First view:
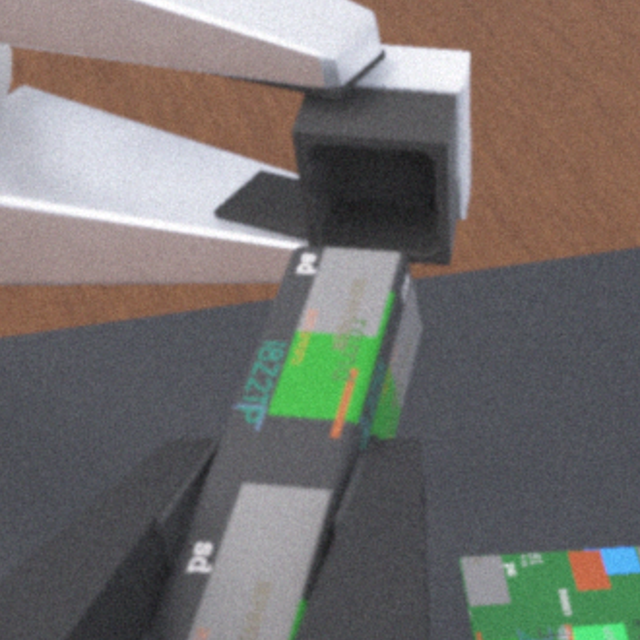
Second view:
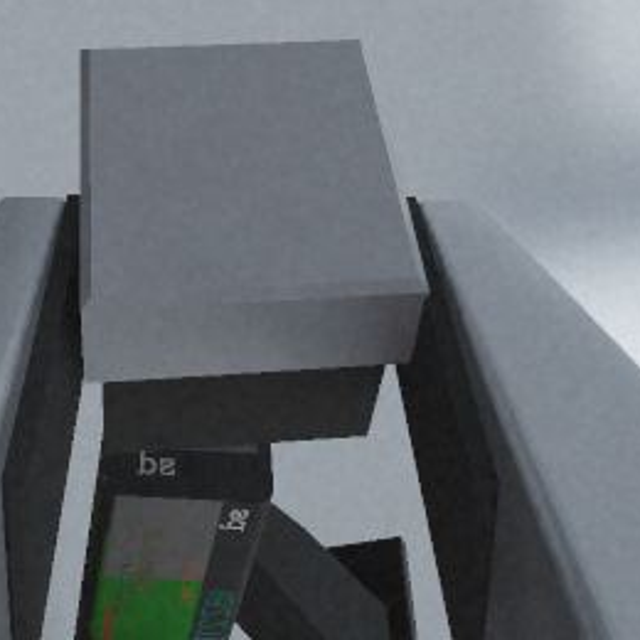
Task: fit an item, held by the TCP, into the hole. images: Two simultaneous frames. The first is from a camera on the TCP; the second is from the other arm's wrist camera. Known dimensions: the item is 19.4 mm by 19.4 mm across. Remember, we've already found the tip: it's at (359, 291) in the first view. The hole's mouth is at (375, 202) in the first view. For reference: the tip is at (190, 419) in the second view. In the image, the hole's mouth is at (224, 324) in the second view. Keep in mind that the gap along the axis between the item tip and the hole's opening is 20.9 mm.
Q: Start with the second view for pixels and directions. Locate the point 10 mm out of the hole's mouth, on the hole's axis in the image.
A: (220, 371)
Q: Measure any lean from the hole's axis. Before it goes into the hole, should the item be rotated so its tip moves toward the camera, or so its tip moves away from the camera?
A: It should be rotated so its tip moves toward the camera.
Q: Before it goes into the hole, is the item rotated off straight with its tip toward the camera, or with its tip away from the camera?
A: It's rotated with its tip away from the camera.
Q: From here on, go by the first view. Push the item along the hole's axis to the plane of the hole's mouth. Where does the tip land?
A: (376, 217)
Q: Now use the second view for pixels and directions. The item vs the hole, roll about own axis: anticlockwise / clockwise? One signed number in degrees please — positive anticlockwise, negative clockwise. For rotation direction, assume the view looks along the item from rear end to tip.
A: +4
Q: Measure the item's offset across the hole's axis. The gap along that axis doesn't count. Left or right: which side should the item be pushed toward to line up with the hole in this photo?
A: right
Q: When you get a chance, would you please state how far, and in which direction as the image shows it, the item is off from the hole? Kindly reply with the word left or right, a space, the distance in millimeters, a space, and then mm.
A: left 3.1 mm
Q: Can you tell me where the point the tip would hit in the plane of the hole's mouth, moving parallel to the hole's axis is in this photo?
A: (195, 326)
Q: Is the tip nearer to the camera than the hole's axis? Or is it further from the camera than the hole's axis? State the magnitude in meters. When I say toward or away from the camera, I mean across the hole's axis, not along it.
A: Nearer, 0.0006 m
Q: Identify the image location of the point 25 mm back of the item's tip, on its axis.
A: (167, 527)
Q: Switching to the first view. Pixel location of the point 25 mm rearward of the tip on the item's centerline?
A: (323, 406)
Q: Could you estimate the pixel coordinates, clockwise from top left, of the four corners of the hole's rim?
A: (306, 144), (434, 154), (438, 255), (321, 247)
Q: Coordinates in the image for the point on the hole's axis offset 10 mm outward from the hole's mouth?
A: (367, 236)
